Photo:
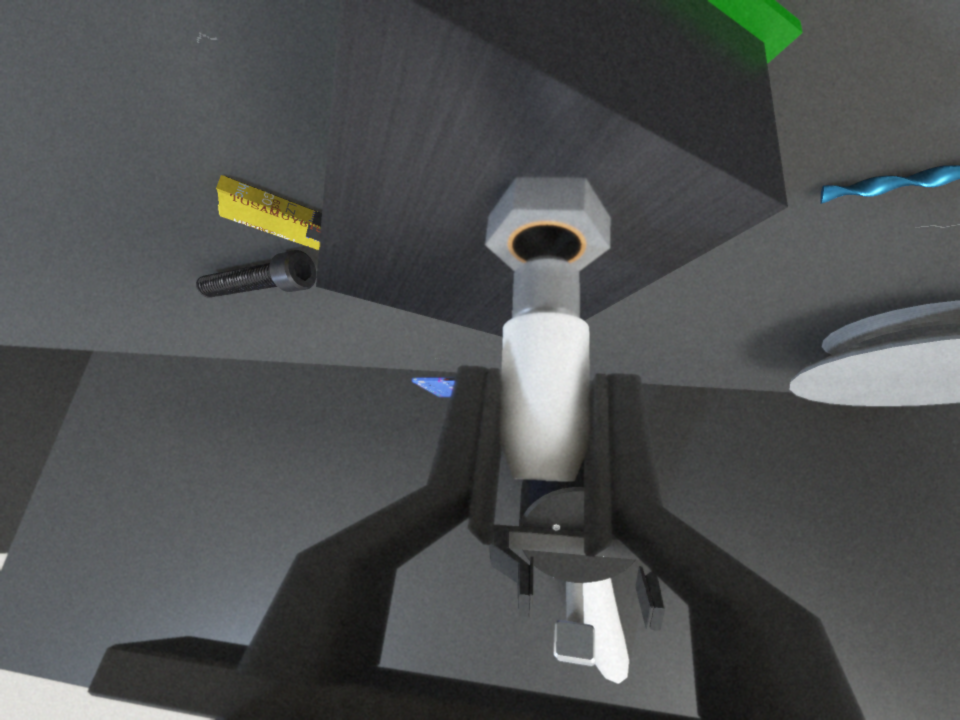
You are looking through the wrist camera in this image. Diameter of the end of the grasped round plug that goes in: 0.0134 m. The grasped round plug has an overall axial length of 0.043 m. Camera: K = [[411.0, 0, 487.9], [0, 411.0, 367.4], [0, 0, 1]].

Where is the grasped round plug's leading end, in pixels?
[546, 267]

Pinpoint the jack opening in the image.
[546, 246]

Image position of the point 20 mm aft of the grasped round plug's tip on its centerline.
[545, 358]

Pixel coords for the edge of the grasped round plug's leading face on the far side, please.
[545, 278]

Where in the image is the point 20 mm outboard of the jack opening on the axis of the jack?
[540, 337]

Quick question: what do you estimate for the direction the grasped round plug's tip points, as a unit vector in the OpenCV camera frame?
[0.05, -0.96, 0.28]

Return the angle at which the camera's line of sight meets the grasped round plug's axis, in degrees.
60 degrees

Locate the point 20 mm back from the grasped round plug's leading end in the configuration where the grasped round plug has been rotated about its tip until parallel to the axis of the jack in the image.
[540, 357]

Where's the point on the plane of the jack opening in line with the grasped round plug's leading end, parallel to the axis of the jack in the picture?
[547, 257]

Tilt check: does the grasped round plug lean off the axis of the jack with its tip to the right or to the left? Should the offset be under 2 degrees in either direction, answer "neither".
left

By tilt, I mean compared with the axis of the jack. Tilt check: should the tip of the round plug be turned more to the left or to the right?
right

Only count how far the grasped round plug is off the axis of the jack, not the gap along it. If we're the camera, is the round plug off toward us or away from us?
away from us

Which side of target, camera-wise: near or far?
Far.

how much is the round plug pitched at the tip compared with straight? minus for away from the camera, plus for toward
+2°

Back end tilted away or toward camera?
away

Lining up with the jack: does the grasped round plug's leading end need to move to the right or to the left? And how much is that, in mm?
left, 0.3 mm
